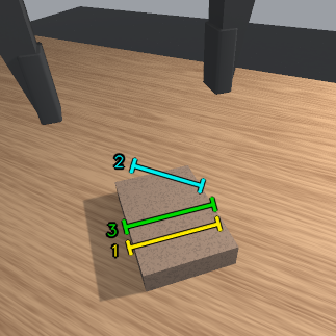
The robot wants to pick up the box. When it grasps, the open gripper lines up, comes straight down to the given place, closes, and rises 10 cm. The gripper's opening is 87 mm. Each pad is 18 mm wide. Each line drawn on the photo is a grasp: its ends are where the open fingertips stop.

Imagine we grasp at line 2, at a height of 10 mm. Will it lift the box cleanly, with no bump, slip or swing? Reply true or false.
false
